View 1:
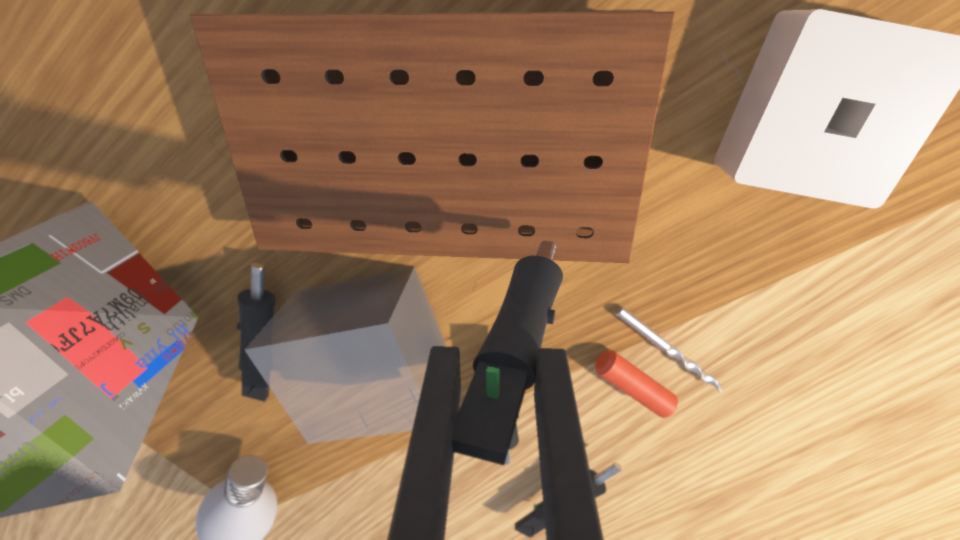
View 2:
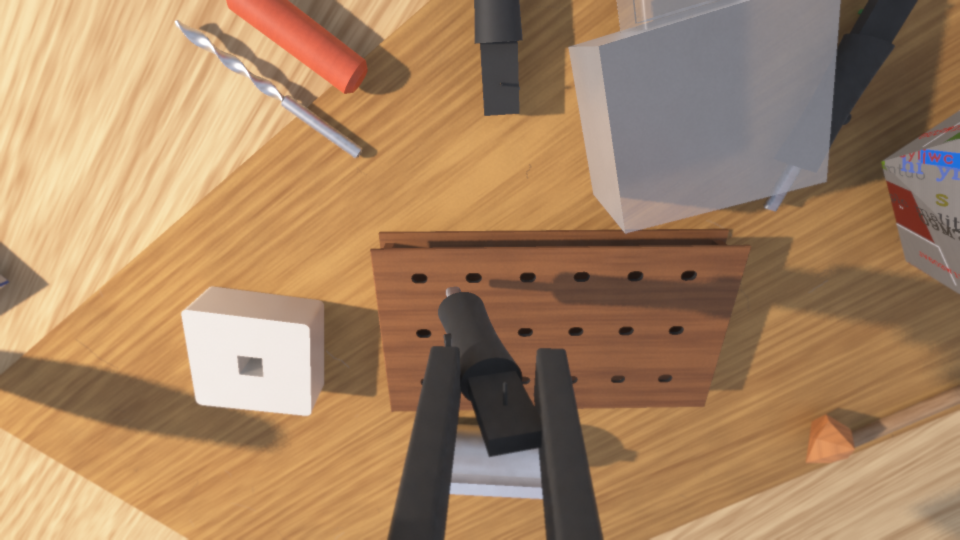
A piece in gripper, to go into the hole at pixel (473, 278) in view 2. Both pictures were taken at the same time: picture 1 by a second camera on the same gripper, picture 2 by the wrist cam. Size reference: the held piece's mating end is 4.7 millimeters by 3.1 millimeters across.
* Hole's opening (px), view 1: (526, 230)
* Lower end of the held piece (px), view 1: (548, 245)
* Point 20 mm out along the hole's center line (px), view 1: (525, 261)
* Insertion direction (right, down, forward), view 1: [0.09, -0.50, 0.86]
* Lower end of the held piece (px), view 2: (453, 291)
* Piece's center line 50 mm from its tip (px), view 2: (492, 383)
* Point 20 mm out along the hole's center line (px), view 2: (473, 310)
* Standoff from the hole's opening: 0.91 cm
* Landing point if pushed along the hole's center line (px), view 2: (454, 277)
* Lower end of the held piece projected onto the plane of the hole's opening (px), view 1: (547, 232)
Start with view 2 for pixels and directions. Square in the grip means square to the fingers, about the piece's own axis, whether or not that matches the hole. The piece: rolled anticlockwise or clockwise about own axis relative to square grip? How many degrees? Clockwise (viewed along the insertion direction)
Anticlockwise, 1°
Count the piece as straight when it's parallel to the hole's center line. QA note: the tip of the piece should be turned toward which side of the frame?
Right
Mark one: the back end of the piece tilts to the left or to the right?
right
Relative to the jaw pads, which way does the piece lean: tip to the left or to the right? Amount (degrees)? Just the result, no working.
Left, 15°
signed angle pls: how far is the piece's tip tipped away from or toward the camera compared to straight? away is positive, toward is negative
+7°
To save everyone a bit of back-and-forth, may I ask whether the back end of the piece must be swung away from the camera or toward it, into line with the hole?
Away
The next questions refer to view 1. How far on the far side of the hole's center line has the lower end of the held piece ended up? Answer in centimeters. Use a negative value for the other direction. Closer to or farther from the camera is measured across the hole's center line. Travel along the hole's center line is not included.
0.07
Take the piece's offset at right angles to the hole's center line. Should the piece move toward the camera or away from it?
toward
